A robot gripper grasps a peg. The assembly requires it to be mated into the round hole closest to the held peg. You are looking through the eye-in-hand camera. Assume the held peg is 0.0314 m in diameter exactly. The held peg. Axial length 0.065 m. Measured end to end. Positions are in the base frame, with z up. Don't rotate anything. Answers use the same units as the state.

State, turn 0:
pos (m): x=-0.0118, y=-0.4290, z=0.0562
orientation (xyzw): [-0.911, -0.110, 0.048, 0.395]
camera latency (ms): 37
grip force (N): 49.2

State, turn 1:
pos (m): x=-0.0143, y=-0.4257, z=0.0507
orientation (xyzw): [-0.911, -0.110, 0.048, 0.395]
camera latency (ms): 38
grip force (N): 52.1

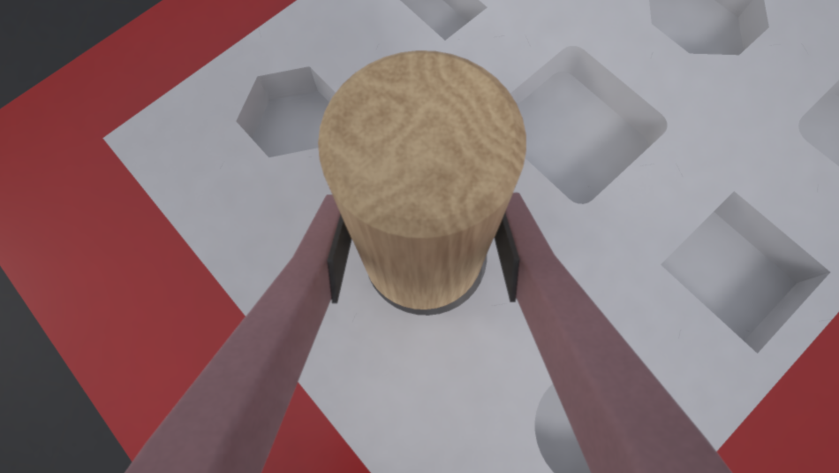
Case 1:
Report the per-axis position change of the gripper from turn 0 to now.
x=-0.0025, y=0.0033, z=-0.0055
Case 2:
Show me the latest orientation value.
[-0.911, -0.110, 0.048, 0.395]
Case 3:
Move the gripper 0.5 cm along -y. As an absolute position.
x=-0.0143, y=-0.4307, z=0.0507
